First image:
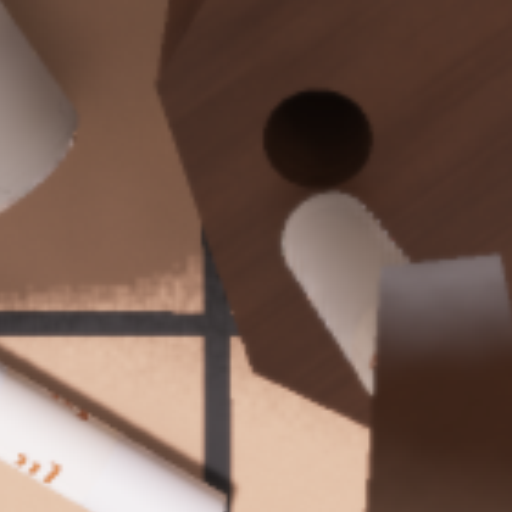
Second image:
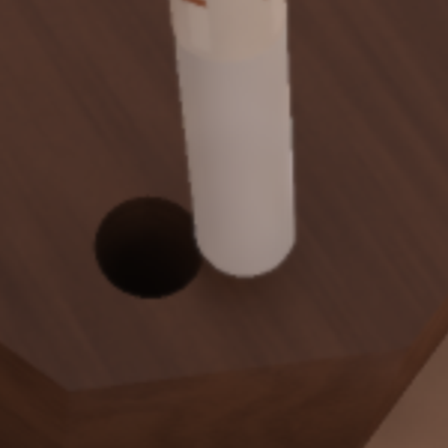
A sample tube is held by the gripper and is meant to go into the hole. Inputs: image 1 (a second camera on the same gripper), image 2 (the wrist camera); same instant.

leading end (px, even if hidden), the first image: x=327, y=236
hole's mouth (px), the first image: x=317, y=139
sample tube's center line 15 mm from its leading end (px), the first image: x=367, y=292
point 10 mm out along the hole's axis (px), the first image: x=316, y=193
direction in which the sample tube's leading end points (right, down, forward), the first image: [-0.23, -0.13, 0.96]
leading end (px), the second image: x=246, y=240
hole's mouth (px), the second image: x=149, y=247
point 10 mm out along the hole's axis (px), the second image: x=157, y=199
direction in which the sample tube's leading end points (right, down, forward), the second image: [0.11, 0.56, 0.82]
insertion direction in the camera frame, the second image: [-0.04, 0.35, 0.94]
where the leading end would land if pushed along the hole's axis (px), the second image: x=243, y=251
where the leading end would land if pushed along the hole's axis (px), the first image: x=327, y=222

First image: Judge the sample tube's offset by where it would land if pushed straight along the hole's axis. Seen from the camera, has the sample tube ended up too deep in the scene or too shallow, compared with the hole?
Too deep

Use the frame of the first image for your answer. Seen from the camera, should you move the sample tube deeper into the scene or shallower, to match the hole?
Shallower

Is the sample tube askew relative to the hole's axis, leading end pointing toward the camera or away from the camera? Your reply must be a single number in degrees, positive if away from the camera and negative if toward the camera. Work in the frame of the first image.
10.3

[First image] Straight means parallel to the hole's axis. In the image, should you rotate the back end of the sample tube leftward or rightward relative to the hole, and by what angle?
Leftward, 12.6°
